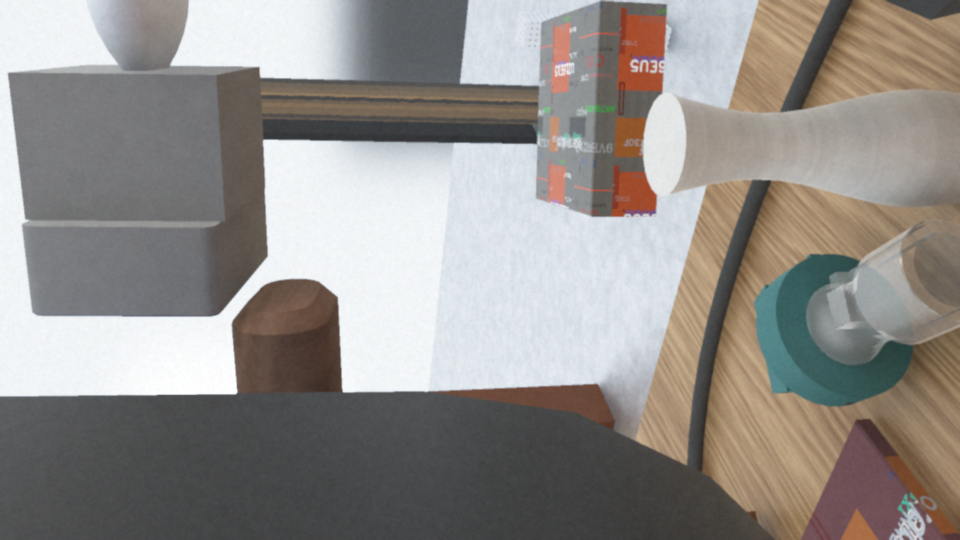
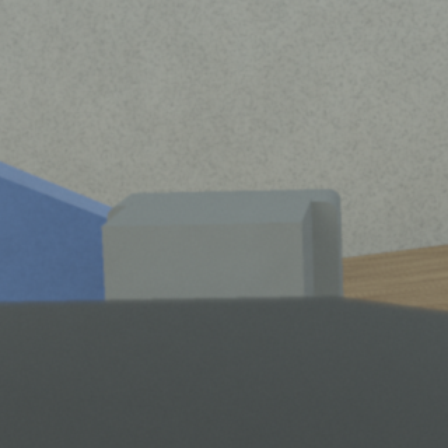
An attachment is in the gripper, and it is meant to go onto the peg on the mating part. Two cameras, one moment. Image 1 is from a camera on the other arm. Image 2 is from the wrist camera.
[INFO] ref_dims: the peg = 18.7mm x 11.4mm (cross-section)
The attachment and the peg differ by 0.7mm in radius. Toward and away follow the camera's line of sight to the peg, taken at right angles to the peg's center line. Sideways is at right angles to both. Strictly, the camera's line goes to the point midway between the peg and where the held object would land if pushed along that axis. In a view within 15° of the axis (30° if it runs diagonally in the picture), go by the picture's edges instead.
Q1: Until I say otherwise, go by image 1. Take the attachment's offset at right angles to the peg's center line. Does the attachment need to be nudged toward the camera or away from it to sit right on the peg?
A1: Toward it
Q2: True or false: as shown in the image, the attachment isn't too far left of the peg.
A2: False
